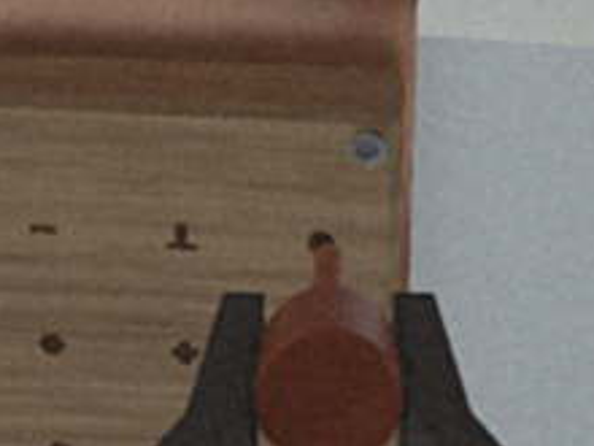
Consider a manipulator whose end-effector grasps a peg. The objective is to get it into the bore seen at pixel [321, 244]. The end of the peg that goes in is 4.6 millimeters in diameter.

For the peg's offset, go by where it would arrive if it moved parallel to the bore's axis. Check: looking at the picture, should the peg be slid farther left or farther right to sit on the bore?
Farther left
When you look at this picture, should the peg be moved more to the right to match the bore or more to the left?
left
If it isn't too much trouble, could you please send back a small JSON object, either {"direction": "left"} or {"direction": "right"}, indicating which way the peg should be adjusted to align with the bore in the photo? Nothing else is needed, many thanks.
{"direction": "left"}
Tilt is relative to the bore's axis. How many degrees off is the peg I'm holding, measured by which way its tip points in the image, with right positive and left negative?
-3°
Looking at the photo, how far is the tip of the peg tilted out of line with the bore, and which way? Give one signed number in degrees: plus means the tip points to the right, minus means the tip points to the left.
-3°
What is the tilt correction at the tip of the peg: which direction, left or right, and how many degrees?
Right, 3°
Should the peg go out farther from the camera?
Yes
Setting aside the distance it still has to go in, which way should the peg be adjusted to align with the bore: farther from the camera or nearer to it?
Farther
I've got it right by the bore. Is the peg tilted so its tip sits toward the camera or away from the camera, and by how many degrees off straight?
Tip away from the camera, 15°
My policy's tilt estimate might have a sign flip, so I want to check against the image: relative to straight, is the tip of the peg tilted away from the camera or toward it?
The tip is tilted away from the camera.
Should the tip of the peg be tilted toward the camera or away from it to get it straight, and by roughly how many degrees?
Toward the camera, 15°
